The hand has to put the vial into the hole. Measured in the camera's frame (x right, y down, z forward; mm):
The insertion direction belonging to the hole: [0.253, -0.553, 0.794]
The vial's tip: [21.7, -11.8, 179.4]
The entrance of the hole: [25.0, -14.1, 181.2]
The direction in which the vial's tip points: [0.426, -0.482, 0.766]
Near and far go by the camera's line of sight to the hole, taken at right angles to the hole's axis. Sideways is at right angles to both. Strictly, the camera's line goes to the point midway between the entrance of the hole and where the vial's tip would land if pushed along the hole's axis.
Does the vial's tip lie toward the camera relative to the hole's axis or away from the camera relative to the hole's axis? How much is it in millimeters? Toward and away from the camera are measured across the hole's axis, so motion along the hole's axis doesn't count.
away, 1.3 mm
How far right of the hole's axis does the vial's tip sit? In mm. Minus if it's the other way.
-2.3
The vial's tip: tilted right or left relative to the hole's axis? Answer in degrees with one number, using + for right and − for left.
11
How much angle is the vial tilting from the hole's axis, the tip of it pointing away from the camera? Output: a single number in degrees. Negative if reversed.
1
